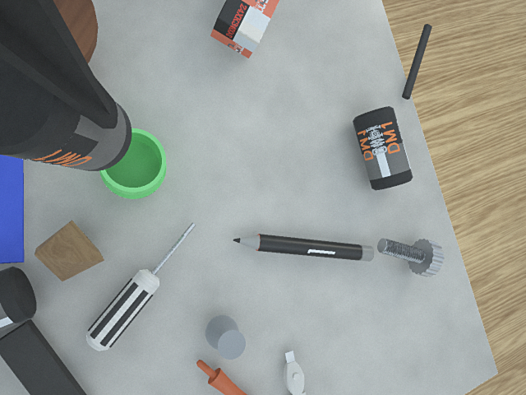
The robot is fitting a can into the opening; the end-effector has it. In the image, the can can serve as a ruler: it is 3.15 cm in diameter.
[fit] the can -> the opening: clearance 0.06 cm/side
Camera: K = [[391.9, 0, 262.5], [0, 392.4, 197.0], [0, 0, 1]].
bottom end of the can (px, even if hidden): (95, 134)
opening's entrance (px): (133, 159)
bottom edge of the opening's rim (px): (132, 187)
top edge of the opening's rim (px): (133, 132)
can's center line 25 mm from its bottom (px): (65, 121)
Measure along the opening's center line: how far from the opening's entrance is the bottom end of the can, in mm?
Can't tell exactly from nearly end-on: about 51 to 76 mm. A side view would settle it.
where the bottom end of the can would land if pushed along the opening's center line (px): (107, 158)
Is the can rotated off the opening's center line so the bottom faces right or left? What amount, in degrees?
18° right
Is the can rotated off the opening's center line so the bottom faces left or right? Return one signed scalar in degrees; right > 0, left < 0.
18
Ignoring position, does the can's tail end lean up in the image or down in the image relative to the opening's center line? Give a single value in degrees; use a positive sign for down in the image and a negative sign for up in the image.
3
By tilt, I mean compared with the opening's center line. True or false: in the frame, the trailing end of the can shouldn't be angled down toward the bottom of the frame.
True
